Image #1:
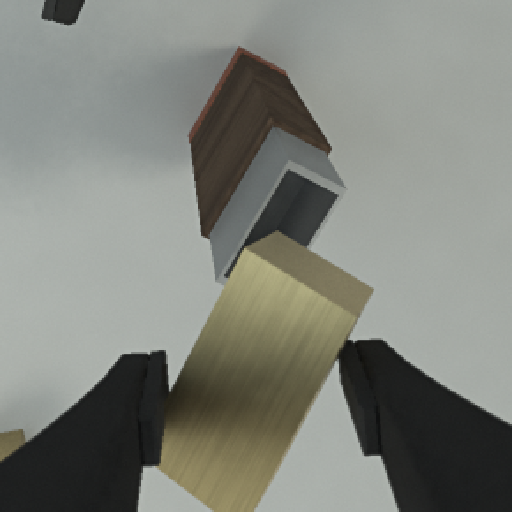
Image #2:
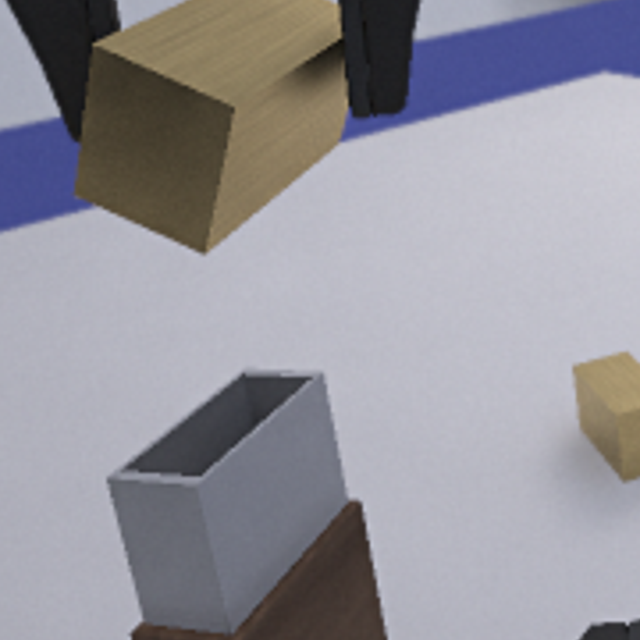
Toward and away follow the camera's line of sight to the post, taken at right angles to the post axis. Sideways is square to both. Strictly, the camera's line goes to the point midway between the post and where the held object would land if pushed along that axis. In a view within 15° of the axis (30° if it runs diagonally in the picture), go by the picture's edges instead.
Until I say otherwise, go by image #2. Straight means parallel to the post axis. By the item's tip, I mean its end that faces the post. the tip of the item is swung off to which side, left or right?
left
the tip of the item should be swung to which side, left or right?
right
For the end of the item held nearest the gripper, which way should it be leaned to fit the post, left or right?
left
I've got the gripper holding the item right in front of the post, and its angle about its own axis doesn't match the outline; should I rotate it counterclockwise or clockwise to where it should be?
Rotate it 3° clockwise.
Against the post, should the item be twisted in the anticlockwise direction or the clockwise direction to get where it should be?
clockwise
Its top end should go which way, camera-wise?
Away from the camera.
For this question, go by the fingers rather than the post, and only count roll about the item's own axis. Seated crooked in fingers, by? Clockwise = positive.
+33°
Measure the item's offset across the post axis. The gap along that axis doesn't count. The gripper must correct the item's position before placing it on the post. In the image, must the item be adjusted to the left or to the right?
To the left
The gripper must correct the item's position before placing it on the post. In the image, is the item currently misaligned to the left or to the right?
To the right
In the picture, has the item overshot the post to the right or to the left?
It has overshot to the right.
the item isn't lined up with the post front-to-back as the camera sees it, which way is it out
back, away from the camera
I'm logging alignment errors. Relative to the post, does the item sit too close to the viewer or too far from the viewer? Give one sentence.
It sits too far from the viewer.
